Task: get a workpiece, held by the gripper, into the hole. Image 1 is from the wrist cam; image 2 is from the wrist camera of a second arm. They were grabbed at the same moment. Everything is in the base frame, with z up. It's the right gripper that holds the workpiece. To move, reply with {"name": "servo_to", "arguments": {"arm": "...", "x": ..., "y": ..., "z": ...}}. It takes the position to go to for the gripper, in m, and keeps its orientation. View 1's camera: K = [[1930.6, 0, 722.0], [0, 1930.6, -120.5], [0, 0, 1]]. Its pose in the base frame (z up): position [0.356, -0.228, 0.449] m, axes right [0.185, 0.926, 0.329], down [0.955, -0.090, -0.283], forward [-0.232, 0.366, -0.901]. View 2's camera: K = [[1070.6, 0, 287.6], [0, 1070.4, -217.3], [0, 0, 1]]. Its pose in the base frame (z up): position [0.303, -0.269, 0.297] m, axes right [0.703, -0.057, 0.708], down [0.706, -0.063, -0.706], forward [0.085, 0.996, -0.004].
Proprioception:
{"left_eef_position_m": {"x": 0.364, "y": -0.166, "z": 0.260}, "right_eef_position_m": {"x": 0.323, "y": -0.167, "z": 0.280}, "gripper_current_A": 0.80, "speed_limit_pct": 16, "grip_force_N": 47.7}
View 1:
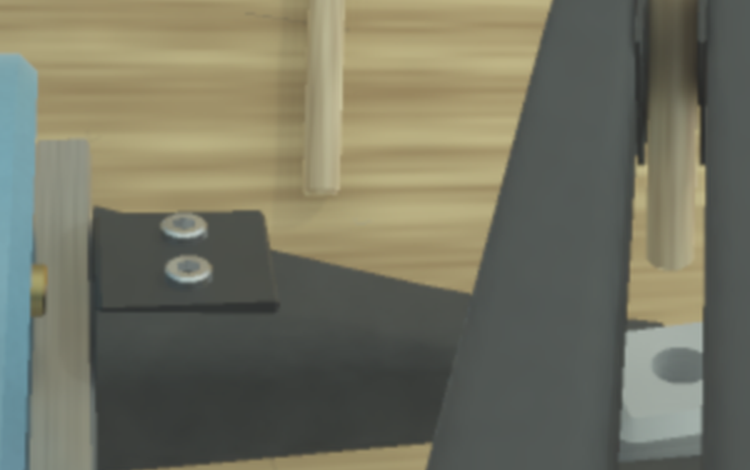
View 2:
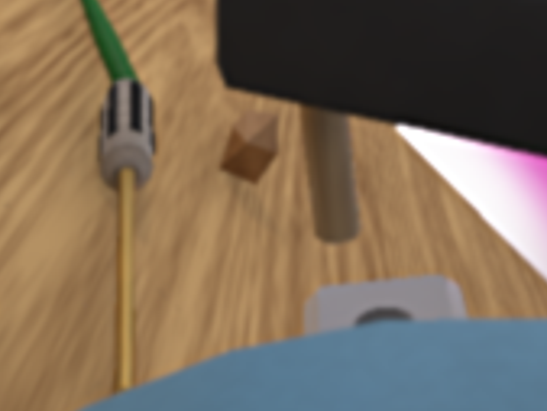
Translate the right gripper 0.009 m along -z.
{"name": "servo_to", "arguments": {"arm": "right", "x": 0.323, "y": -0.167, "z": 0.271}}
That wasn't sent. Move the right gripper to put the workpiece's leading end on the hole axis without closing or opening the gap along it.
{"name": "servo_to", "arguments": {"arm": "right", "x": 0.325, "y": -0.167, "z": 0.283}}
